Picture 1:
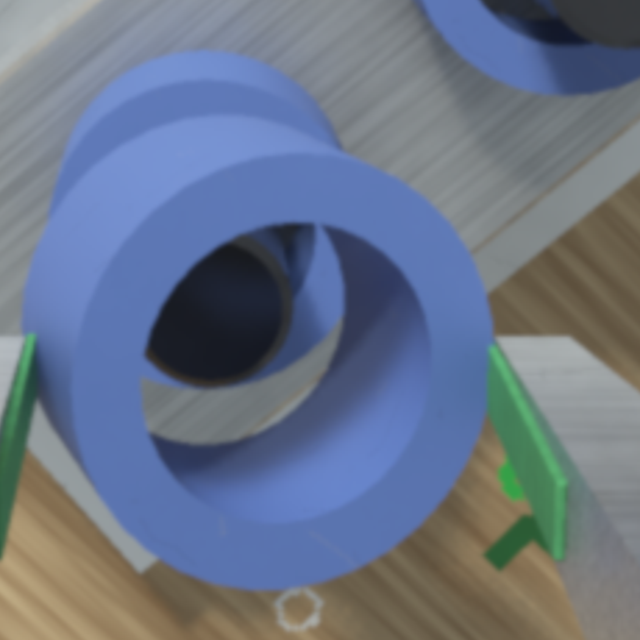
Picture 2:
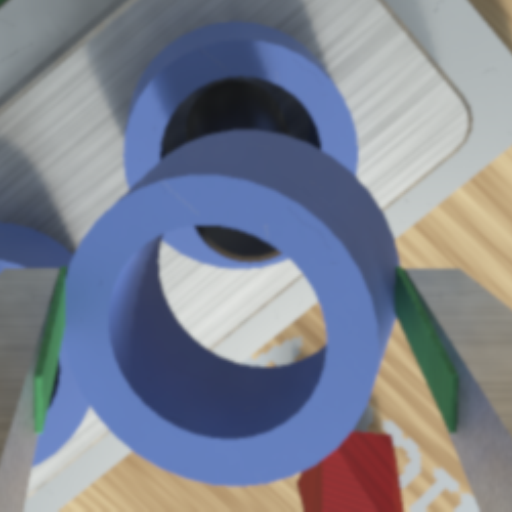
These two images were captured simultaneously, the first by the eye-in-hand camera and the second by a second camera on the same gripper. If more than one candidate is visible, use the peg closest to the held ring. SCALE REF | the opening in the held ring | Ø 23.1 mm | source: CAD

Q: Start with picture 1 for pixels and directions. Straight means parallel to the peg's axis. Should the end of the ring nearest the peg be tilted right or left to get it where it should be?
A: right
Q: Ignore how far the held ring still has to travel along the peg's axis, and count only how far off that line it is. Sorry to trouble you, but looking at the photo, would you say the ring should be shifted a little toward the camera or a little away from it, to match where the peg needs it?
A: away
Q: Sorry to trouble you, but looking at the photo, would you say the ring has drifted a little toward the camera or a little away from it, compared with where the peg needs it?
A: toward
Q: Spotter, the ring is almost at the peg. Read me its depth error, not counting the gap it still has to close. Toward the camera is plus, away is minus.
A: +4.1 mm
